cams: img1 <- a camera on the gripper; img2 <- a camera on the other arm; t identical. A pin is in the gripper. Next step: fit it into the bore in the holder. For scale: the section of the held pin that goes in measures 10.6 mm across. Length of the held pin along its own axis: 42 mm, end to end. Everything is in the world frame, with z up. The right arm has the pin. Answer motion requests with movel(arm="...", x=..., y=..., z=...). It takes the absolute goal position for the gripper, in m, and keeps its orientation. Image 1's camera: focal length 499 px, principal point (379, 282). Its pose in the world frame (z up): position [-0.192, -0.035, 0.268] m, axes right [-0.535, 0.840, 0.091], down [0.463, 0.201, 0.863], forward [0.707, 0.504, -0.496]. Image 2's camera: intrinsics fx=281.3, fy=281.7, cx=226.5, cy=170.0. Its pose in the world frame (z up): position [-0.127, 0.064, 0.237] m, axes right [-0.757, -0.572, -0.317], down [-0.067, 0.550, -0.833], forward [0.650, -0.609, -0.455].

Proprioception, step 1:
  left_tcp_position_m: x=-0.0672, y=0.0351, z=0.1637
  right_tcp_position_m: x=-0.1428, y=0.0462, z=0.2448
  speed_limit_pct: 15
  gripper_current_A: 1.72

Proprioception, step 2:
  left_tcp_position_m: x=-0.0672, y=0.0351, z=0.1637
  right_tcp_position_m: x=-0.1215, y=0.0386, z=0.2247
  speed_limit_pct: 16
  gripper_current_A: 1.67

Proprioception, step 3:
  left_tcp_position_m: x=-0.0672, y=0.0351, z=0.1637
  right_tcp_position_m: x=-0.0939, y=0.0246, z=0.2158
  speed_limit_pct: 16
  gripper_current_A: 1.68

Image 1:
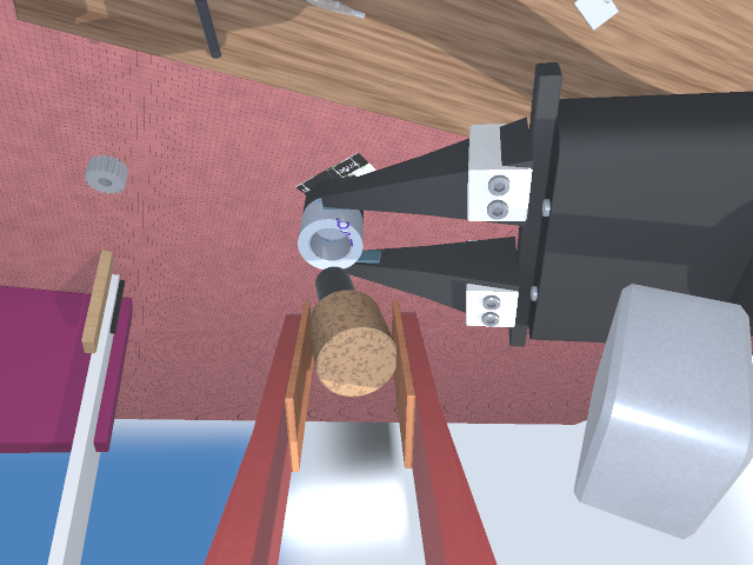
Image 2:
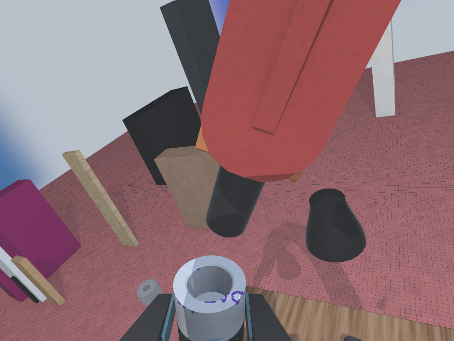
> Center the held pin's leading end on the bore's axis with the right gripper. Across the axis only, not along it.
movel(arm="right", x=-0.0885, y=0.0251, z=0.2172)

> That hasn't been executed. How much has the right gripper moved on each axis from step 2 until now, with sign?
x=0.0276, y=-0.0140, z=-0.0089
